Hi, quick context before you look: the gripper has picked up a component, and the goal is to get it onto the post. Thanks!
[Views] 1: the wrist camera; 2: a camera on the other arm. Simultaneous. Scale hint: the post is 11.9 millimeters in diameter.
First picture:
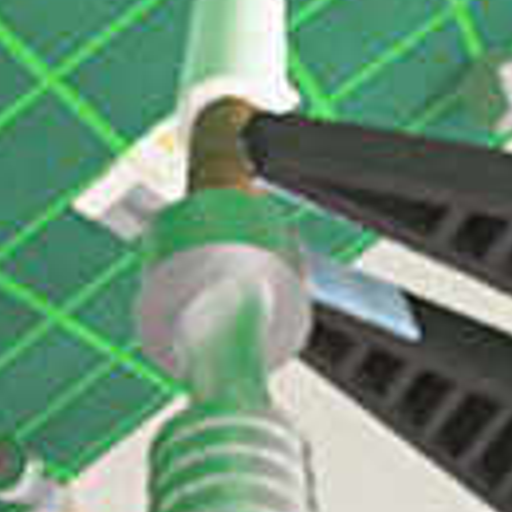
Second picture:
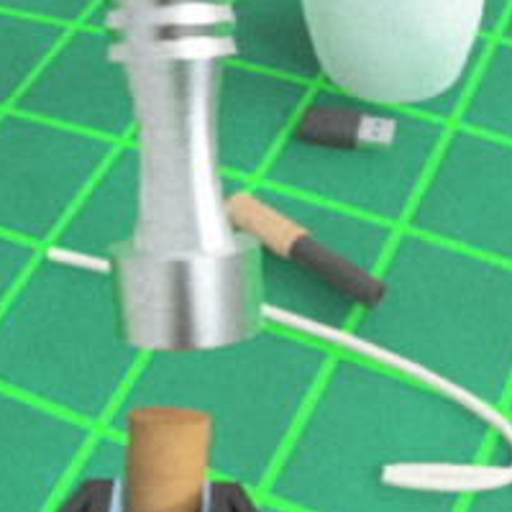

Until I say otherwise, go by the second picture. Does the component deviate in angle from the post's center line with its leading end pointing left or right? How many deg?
Right, 7°
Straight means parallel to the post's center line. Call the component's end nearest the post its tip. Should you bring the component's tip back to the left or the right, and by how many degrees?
The left, 7°
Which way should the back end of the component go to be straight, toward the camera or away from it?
Away from the camera, by 8°.
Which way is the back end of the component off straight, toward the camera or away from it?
Toward the camera, by 8°.
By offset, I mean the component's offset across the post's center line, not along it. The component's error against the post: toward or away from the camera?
Away
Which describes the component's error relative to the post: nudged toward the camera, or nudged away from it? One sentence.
It's nudged away from the camera.
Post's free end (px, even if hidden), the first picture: (222, 237)
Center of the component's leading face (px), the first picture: (219, 259)
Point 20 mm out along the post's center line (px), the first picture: (217, 301)
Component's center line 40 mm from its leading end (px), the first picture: (229, 469)
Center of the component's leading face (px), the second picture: (188, 329)
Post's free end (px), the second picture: (168, 415)
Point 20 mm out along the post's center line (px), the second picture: (177, 277)
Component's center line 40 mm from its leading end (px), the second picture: (170, 47)
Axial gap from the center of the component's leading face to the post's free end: 13 mm
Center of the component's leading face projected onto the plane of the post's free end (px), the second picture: (182, 414)
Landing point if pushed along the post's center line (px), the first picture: (222, 221)
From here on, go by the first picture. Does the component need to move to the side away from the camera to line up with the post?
Yes
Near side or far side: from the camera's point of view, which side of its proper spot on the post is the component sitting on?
Near side
